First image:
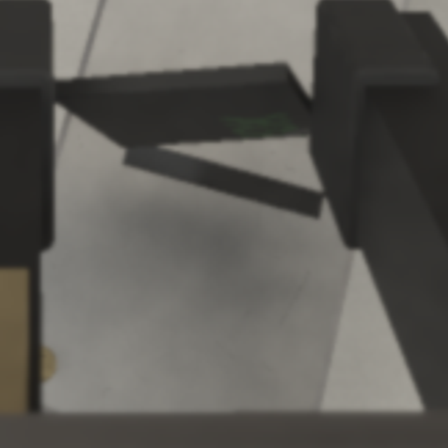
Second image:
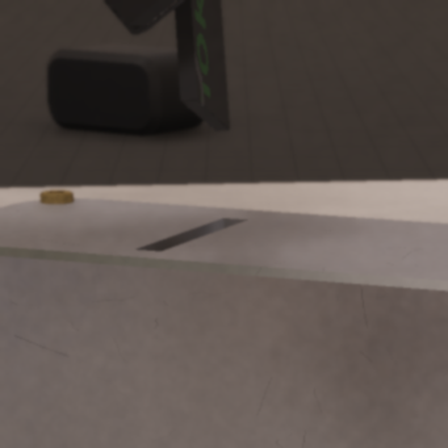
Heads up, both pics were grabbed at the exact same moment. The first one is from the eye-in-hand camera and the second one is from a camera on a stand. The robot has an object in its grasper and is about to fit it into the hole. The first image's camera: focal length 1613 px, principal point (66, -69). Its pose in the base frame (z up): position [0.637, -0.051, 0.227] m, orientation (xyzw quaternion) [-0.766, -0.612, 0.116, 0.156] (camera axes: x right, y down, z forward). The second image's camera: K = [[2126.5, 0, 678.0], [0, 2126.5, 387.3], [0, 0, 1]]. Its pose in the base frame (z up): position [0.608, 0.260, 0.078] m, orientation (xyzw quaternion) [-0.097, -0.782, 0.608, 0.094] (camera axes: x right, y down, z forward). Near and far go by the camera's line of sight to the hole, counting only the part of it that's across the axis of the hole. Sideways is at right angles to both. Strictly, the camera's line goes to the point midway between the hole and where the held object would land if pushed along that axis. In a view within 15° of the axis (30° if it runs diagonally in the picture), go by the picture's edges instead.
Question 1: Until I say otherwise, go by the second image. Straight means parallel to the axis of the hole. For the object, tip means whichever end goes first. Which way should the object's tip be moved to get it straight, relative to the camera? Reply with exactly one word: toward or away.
away
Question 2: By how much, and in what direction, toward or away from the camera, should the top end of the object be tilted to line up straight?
16.6° toward the camera
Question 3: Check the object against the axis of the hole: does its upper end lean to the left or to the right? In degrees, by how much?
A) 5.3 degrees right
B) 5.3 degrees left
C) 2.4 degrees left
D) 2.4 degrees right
C
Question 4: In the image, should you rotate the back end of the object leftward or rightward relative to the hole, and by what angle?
Rightward, 2.4°
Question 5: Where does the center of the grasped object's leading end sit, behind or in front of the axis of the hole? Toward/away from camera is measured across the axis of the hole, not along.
behind
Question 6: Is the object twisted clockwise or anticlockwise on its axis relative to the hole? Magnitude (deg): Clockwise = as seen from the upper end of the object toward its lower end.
16.4 degrees anticlockwise
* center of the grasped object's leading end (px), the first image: (221, 133)
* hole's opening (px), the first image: (223, 178)
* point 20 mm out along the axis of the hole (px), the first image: (241, 137)
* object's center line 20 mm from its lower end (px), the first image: (189, 102)
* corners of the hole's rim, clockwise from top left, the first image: (128, 137), (325, 192), (319, 220), (121, 164)
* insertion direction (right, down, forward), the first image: [-0.01, 0.38, 0.92]
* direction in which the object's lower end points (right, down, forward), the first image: [0.26, 0.28, 0.92]
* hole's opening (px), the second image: (193, 234)
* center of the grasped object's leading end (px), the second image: (206, 116)
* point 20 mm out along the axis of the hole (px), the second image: (189, 78)
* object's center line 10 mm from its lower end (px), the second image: (201, 39)
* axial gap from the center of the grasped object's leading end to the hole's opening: 15.0 mm
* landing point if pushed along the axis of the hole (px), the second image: (209, 232)
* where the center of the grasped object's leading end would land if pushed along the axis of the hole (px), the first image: (209, 165)
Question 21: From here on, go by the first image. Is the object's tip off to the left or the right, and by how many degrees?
The right, 12.3°
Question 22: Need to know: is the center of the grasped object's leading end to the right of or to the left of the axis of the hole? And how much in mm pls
2.2 mm left
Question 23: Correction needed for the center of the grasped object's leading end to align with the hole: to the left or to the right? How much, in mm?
2.2 mm right
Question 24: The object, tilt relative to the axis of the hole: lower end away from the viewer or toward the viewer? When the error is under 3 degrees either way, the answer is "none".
away
